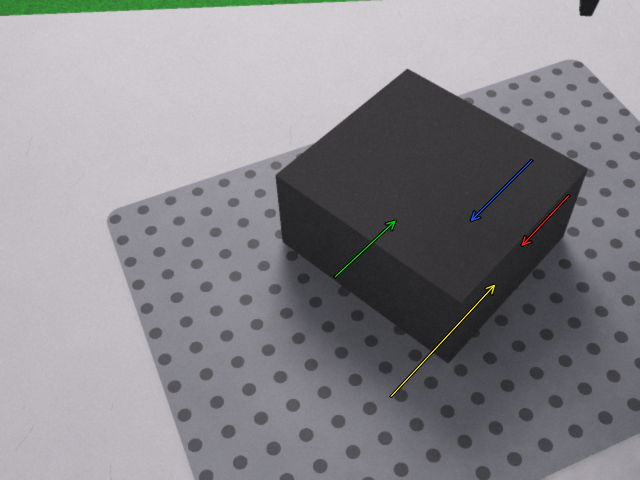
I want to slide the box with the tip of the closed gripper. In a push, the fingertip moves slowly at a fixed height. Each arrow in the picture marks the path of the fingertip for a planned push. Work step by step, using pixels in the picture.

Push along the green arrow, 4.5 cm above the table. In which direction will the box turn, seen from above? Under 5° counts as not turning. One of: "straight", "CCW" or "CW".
Center of mass: (426, 207)
Path: (335, 276) to (394, 221)
The line of the push goes through the center of mass.
That leaves almost no lever to turn it.
Answer: straight
